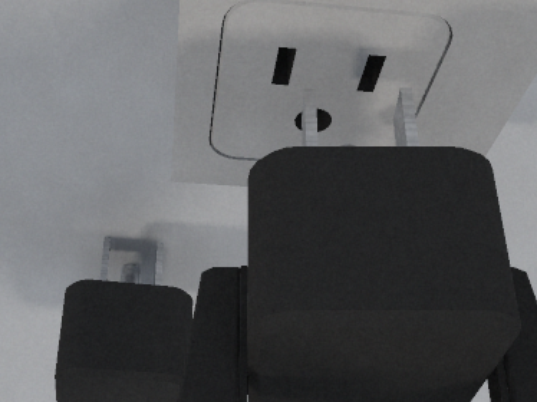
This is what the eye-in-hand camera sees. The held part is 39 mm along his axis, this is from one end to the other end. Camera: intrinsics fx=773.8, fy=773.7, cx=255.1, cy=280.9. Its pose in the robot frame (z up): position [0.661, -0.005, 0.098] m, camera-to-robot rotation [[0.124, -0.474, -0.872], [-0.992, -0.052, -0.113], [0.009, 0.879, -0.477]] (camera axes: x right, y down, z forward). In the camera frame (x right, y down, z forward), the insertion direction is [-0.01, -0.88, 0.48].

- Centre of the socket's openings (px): (320, 95)
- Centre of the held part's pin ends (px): (350, 126)
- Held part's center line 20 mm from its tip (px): (360, 247)
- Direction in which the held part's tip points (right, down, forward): [0.00, -0.88, 0.48]
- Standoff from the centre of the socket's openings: 8 mm
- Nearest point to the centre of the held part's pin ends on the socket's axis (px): (323, 136)
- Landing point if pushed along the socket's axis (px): (347, 84)
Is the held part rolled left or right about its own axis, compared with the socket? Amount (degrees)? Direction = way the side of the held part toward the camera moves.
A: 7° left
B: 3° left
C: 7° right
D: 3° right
A
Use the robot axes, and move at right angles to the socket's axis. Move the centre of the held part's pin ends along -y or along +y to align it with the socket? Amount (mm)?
+y, 3 mm
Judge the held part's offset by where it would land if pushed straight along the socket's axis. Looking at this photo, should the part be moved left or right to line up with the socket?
It should be moved left.
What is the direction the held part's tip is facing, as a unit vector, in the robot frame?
[0.00, -0.01, -1.00]
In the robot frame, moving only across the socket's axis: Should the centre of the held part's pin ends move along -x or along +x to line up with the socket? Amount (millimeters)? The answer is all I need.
-x, 3 mm
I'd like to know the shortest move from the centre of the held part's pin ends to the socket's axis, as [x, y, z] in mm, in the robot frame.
[-2.6, 3.5, 0.0]
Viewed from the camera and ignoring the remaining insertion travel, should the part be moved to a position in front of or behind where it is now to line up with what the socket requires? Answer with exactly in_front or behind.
behind
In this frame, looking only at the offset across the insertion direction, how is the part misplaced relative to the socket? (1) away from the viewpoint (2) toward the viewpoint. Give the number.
2
